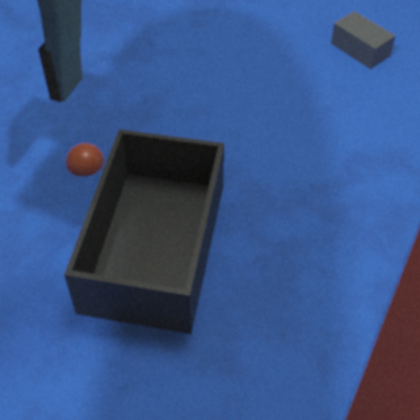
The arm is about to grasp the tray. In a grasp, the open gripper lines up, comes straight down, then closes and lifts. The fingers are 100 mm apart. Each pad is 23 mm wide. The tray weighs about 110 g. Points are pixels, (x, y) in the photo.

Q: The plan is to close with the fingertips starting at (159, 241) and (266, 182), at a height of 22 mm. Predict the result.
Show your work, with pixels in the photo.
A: Way in: clear.
The fingers overlap it by 31 mm from their tips.
Width at the pads: 28 mm
Once gripped, the pads press on it head-on.
Weight: about 110 g
Center of mass: (153, 230), 47 mm horizontally from the middle of where it's gripped
The pads can hold that.
Answer: It's held firmly, and lifts cleanly.
